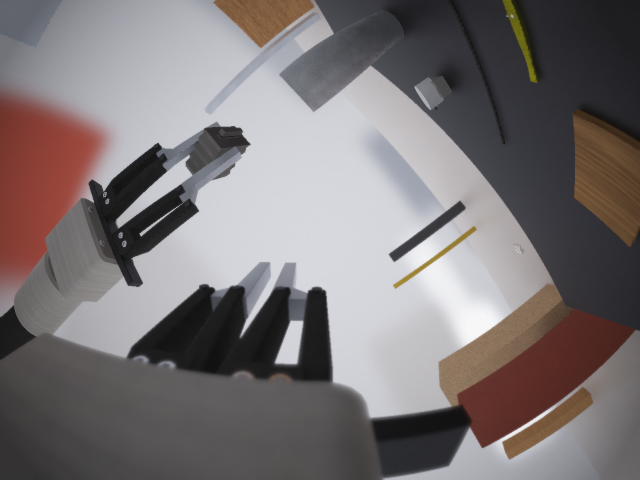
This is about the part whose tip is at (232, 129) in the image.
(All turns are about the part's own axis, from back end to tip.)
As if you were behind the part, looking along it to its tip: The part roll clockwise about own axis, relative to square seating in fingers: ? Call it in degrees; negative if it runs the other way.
+9
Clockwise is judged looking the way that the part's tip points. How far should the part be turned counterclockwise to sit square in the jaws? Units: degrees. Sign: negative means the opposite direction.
+9
